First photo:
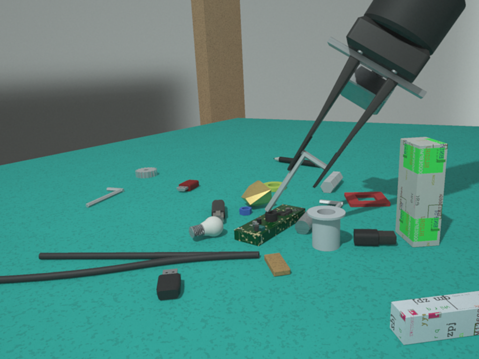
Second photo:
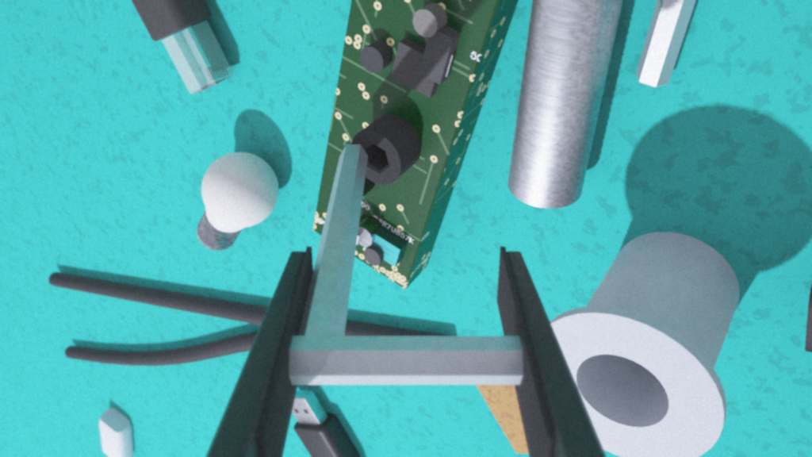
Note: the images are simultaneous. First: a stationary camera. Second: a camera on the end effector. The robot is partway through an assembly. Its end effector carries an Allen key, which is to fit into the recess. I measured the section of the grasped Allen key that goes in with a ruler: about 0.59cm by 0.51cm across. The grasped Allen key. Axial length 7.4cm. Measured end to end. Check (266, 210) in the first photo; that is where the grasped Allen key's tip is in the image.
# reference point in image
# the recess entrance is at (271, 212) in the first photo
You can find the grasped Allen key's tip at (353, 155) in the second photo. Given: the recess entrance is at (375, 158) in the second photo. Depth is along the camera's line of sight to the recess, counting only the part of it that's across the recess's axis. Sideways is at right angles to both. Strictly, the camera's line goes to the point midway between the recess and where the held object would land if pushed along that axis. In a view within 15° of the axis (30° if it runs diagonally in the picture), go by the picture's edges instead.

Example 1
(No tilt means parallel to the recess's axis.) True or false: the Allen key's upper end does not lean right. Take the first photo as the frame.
false

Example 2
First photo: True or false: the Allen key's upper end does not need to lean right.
true

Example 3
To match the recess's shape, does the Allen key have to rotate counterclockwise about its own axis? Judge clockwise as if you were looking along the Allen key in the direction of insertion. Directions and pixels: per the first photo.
No

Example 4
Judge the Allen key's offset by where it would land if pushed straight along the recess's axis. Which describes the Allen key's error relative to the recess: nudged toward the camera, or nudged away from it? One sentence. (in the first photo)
It's nudged away from the camera.

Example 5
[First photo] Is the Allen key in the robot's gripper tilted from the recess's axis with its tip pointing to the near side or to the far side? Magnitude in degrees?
0°

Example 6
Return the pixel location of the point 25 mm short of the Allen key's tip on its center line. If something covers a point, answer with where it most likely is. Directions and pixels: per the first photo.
(279, 191)

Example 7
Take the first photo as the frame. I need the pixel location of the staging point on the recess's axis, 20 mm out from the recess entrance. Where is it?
(270, 194)

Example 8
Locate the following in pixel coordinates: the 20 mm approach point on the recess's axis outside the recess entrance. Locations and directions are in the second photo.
(316, 205)

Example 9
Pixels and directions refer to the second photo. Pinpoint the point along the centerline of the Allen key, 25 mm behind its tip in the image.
(345, 205)

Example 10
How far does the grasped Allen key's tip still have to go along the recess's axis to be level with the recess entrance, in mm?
1.5 mm

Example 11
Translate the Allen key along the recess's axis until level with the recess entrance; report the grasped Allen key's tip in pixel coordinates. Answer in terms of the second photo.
(358, 152)

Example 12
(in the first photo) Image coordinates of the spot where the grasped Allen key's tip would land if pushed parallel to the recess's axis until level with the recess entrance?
(267, 212)
